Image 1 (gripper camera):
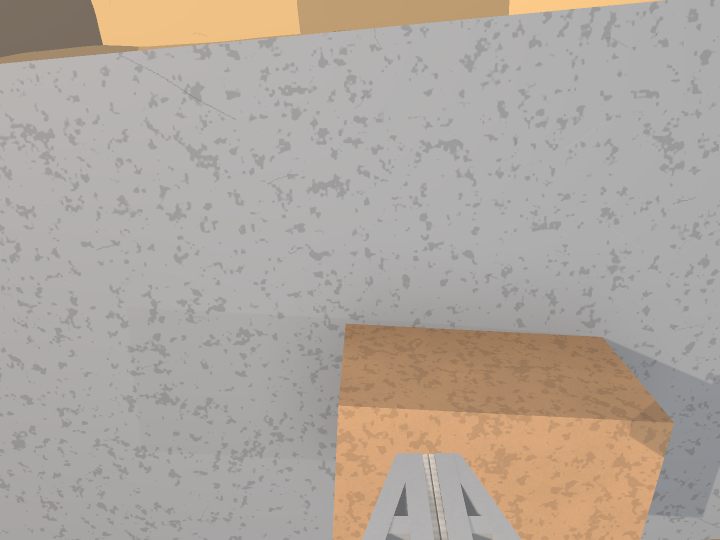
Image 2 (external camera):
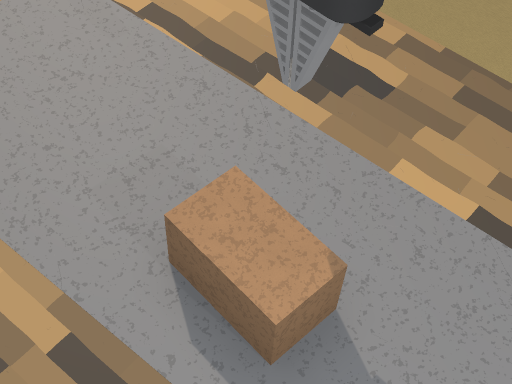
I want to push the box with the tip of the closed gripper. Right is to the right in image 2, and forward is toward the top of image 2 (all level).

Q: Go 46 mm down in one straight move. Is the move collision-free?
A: Yes
